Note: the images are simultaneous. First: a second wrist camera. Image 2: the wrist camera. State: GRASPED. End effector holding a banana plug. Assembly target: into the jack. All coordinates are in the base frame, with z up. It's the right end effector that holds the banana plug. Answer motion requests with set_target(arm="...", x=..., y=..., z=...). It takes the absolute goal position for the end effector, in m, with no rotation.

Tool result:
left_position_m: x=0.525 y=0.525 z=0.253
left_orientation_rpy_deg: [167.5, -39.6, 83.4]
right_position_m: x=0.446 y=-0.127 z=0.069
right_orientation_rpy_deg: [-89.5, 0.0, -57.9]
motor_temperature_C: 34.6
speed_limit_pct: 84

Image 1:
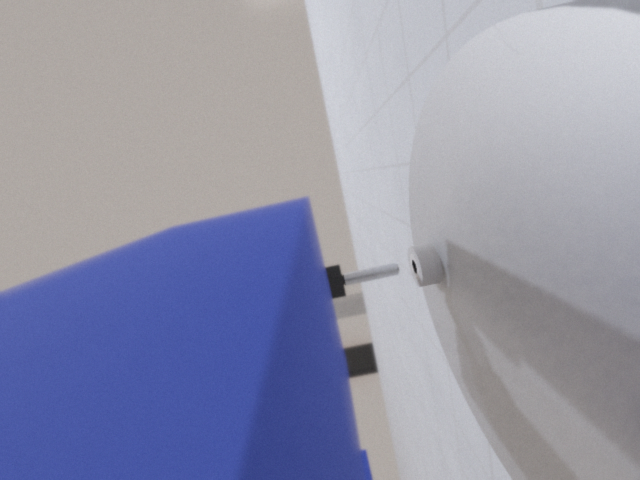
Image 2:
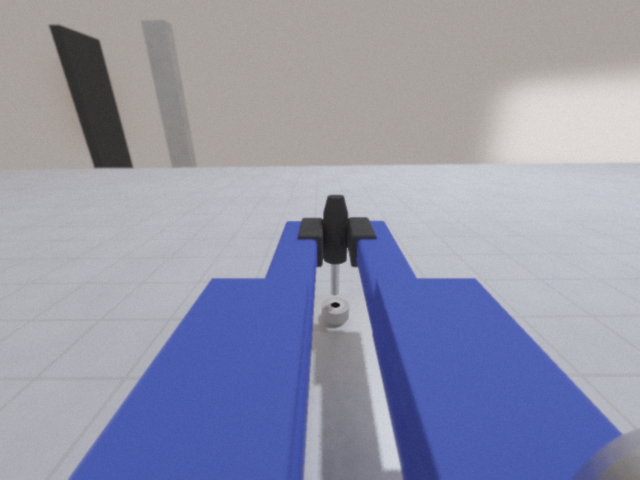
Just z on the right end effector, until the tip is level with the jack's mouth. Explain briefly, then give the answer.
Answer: Now at x=0.446 y=-0.127 z=0.069
Move by x=0.000 y=0.000 z=-0.005
x: 0.446 + 0.000 = 0.446
y: -0.127 + 0.000 = -0.127
z: 0.069 - 0.005 = 0.064
Answer: set_target(arm="right", x=0.446, y=-0.127, z=0.064)
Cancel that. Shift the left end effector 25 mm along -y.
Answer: set_target(arm="left", x=0.525, y=0.500, z=0.253)
